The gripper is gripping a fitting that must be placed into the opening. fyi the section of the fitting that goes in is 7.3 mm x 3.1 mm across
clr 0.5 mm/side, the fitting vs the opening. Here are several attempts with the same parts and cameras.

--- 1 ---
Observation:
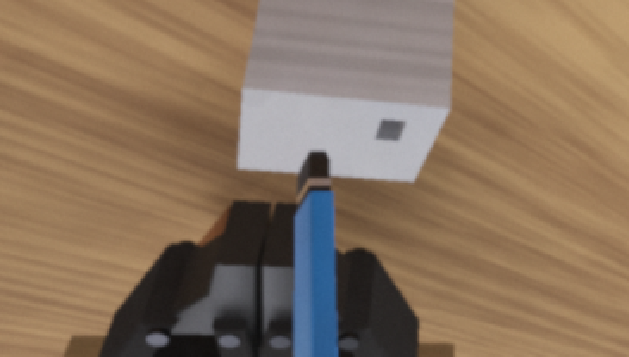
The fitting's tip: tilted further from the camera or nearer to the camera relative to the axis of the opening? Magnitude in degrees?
2° further
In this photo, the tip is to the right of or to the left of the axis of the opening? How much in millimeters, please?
11.6 mm left
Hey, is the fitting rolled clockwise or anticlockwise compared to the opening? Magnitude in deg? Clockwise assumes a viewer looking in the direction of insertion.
9° clockwise

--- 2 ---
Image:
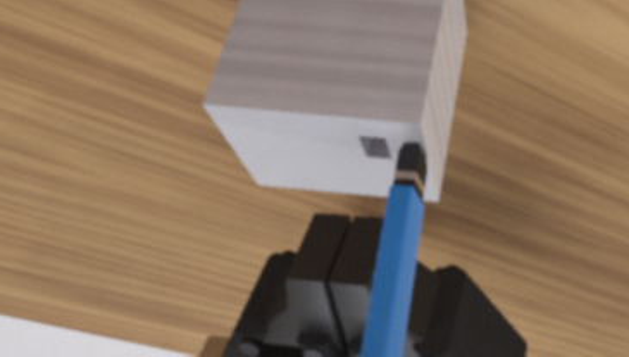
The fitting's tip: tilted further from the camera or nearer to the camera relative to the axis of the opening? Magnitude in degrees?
2° nearer
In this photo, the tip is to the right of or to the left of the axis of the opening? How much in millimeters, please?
5.9 mm right
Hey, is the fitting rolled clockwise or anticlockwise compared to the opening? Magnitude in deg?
5° anticlockwise

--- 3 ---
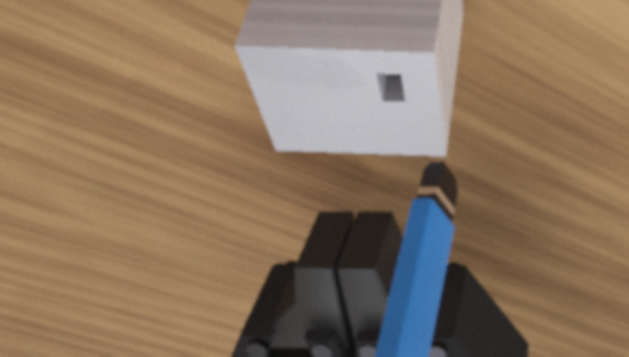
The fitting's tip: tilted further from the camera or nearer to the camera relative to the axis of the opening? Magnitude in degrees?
2° nearer
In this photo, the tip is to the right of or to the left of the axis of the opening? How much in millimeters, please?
10.4 mm right
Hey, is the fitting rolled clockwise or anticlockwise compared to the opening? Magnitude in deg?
18° anticlockwise

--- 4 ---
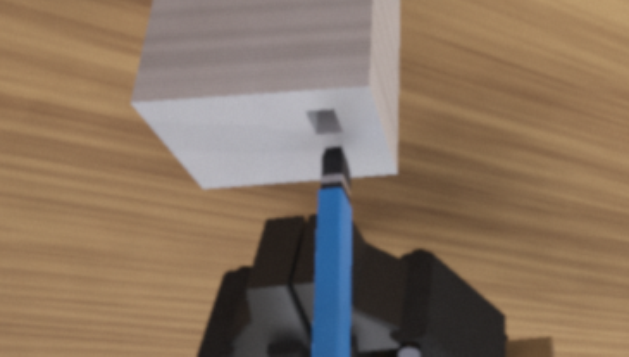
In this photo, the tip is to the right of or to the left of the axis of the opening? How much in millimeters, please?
2.1 mm right
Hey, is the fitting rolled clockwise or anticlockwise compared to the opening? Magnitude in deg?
0°

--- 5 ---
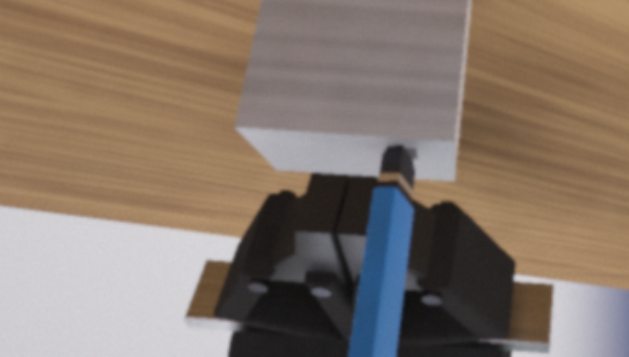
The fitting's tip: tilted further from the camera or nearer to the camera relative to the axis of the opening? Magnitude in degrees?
10° further
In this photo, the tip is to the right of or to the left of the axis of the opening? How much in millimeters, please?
0.6 mm left
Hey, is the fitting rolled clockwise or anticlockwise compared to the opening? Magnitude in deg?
15° anticlockwise

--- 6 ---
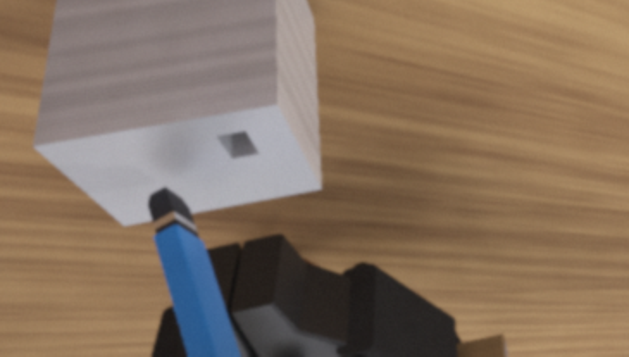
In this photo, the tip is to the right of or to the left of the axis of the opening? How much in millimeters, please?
9.7 mm left
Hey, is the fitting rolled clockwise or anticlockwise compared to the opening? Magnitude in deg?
6° anticlockwise

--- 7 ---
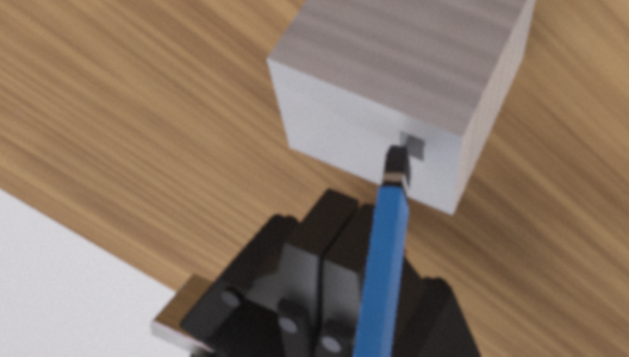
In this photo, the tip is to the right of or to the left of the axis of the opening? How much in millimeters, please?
1.2 mm left
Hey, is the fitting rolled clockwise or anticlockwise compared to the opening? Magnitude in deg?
6° anticlockwise
